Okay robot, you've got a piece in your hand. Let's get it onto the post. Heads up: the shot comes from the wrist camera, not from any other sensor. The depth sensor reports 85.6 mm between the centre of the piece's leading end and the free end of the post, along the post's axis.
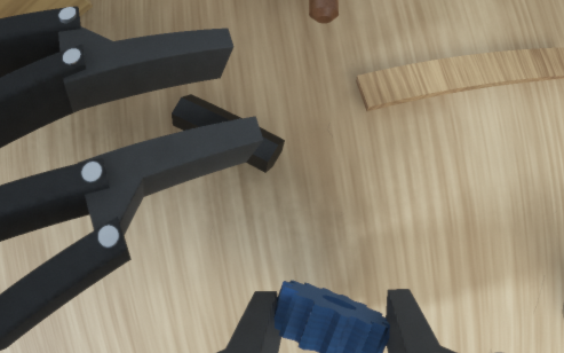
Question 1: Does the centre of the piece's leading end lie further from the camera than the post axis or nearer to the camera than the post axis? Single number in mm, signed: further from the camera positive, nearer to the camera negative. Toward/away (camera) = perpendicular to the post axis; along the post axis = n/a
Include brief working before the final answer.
Leading end at [339, 302], post at [324, 19]
Gap along the axis ≈ 85.6 mm
Pushed straight on, it lands at [333, 31]
Its miss has a component of 12.3 px further from the camera
Scale that way ≈ 1.51 px/mm
Offset = 12.3 / 1.51 = 8.1 mm
=> +8.1
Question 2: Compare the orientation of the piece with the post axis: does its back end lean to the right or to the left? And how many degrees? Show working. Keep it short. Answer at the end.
Leading end at [339, 302]
10 mm back along its center line: [327, 332]
If it were straight, that would be at [339, 334]
The difference has a component of 12.0 px to the left
At about 3.25 px/mm, that's 12.0 / 3.25 = 3.7 mm
Its back end leans asin(3.7 / 10) = 22° that way, so its leading end points to the right
=> Left, 22 deg
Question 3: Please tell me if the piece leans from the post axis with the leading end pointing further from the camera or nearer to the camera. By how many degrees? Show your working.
If it were straight, the piece would be seen about 101° from end-on
It's seen about 99° from end-on
Its back end leans 101 - 99 = 2° nearer to the camera, so its leading end points further from the camera
=> Further, 2 deg
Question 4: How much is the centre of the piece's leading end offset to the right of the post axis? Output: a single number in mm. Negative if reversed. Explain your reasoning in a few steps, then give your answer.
Leading end at [339, 302], post at [324, 19]
Gap along the axis ≈ 85.6 mm
Pushed straight on, it lands at [333, 31]
Its miss has a component of 9.1 px to the right
Scale that way ≈ 3.34 px/mm
Offset = 9.1 / 3.34 = 2.7 mm
=> +2.7
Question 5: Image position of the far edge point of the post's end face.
[324, 23]
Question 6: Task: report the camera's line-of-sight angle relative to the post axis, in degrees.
59 deg
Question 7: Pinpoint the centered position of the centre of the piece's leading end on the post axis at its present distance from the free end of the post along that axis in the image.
[330, 308]
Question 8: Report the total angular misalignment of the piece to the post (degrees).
22 deg
